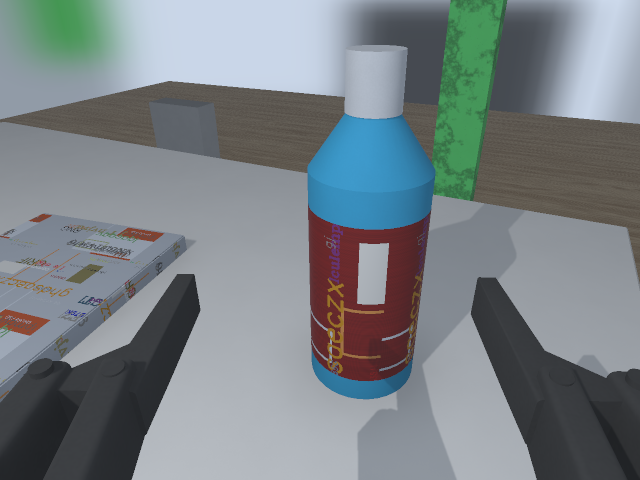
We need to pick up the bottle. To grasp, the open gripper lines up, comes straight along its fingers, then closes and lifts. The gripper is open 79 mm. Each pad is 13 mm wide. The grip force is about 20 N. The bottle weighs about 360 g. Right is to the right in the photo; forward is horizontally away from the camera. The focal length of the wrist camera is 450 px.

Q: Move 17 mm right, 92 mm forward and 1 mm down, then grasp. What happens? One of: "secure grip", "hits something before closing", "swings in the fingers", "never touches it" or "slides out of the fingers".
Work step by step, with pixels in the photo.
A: Open fingertips: (281, 179) and (451, 180)
Their height above the table: 135 mm
Way in: clear.
The fingers overlap it by 9 mm from their tips.
They meet a corner or a slope.
That's too steep for friction to hold.
Answer: slides out of the fingers

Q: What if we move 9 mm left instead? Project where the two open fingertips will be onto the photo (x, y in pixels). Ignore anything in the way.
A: (165, 293) and (440, 296)

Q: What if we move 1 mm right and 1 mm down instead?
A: (200, 295) and (475, 299)

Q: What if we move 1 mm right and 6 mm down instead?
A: (202, 310) and (472, 314)

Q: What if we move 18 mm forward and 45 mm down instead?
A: (225, 363) and (440, 367)

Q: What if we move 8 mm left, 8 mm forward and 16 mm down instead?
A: (184, 319) and (433, 323)

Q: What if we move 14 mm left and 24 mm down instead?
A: (162, 355) and (414, 360)

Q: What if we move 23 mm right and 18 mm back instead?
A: (271, 333) and (588, 338)
